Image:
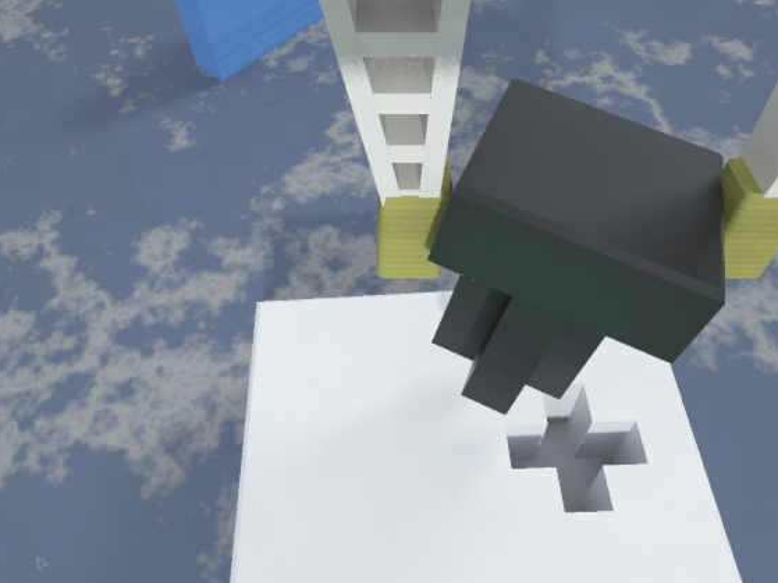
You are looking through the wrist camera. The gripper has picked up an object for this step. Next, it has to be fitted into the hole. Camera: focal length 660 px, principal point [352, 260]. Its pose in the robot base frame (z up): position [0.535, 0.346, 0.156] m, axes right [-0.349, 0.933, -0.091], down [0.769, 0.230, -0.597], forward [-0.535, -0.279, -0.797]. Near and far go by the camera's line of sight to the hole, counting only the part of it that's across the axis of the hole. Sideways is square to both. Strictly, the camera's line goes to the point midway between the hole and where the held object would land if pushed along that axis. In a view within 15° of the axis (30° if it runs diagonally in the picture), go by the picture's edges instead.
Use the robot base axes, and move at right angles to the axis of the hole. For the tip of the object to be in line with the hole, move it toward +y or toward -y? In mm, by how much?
+y, 17.4 mm
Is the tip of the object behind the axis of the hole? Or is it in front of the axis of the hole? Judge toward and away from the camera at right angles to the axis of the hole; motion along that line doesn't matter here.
behind
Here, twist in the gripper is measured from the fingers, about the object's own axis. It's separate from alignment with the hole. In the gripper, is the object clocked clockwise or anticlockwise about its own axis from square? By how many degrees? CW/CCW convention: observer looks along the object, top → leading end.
clockwise, 23.0°
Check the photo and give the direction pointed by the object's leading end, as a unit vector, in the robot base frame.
[0.22, -0.20, -0.95]
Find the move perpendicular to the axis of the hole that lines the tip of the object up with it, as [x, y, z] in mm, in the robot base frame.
[6.3, 17.4, 0.0]
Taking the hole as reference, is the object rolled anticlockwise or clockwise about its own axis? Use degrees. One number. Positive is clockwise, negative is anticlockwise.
23.7
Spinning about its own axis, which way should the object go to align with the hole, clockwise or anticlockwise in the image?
It should go anticlockwise.
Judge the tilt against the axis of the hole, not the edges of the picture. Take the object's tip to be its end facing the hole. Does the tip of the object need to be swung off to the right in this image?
Yes.
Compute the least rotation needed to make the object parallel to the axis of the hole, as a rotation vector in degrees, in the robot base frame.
[12, 13, 0]
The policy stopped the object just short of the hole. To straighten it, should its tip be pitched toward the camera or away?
Its tip should be pitched away from the camera.
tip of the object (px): [497, 358]
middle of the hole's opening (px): [574, 444]
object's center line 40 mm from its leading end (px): [589, 195]
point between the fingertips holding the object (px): [563, 259]
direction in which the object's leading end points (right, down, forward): [-0.18, 0.69, 0.70]
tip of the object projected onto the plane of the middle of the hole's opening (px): [491, 389]
